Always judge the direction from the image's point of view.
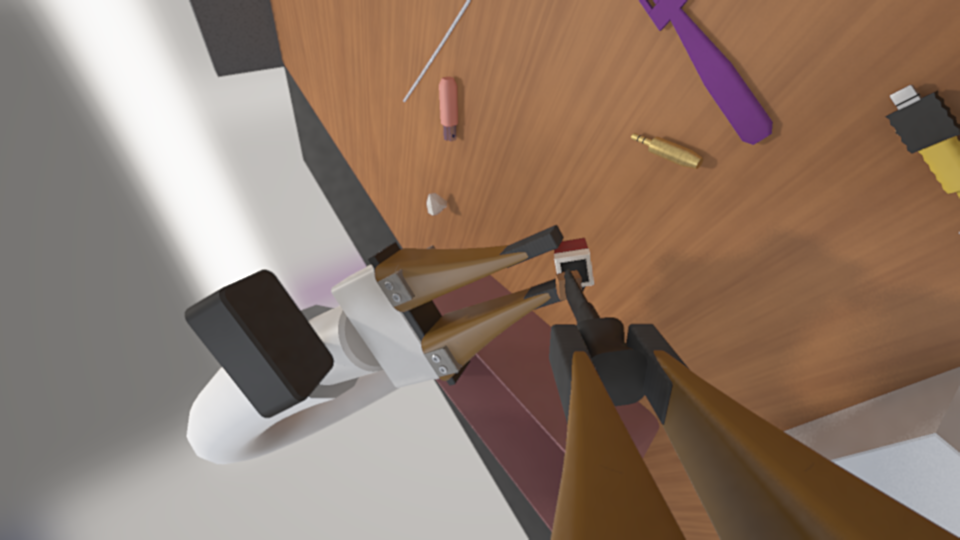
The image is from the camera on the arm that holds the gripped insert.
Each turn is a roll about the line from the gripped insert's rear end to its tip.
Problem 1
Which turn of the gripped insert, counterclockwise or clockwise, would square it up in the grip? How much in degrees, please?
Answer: clockwise, 8°

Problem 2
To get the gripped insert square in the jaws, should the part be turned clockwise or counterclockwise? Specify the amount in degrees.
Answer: clockwise, 8°
